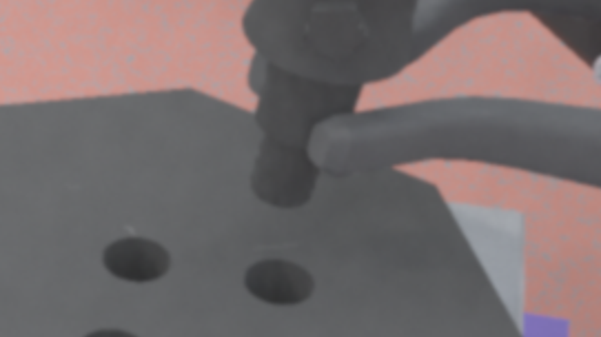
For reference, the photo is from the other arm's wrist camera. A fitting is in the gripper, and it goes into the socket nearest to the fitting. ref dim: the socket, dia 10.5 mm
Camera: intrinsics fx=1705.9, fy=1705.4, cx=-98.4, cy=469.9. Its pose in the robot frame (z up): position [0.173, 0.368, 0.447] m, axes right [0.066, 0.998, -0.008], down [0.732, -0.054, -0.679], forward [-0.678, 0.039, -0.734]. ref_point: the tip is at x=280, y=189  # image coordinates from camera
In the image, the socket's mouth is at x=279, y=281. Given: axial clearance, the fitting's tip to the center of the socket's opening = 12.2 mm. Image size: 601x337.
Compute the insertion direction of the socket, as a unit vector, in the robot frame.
[0.00, 0.00, -1.00]

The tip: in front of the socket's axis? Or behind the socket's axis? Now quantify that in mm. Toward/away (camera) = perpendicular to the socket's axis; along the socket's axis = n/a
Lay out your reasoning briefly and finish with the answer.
Tip at x=280, y=189, socket at x=279, y=281
Gap along the axis ≈ 12.2 mm
Pushed straight in, it lands at x=268, y=253
Its miss has a component of 26.4 px away from the viewer
Scale that way ≈ 4.27 px/mm
Offset = 26.4 / 4.27 = 6.2 mm
Answer: Behind, 6.2 mm

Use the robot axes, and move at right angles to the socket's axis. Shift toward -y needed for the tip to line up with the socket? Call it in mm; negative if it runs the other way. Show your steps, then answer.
Move to the right ≈ 2.4 mm, along [0.33, 0.94, 0.00]
Move away from the viewer ≈ -6.2 mm, along [-0.94, 0.33, 0.00]
y: 2.4 × 0.94 + -6.2 × 0.33 = 0.2 mm
Answer: -0.2

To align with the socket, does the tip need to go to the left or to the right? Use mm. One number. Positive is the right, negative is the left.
2.4

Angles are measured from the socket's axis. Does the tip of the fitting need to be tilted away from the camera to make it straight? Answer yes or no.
yes

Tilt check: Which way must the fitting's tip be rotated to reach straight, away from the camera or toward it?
The tip must be rotated 2° away from the camera.

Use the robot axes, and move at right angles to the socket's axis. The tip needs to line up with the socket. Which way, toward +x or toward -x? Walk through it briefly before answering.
Move to the right ≈ 2.4 mm, along [0.33, 0.94, 0.00]
Move away from the viewer ≈ -6.2 mm, along [-0.94, 0.33, 0.00]
x: 2.4 × 0.33 + -6.2 × -0.94 = 6.6 mm
Answer: +x

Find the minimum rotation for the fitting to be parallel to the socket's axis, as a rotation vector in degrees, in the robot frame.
[5, 0, 0]

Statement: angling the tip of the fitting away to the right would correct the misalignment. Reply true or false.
true

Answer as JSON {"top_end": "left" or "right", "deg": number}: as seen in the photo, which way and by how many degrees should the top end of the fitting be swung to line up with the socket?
{"top_end": "left", "deg": 5}
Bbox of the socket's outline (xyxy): [243, 259, 314, 305]
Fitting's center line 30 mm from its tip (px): x=334, y=9
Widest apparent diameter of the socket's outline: 71 px
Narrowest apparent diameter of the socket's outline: 45 px
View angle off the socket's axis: 50 degrees
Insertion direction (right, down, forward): [0.01, 0.68, 0.73]
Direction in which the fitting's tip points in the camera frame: [-0.08, 0.68, 0.72]
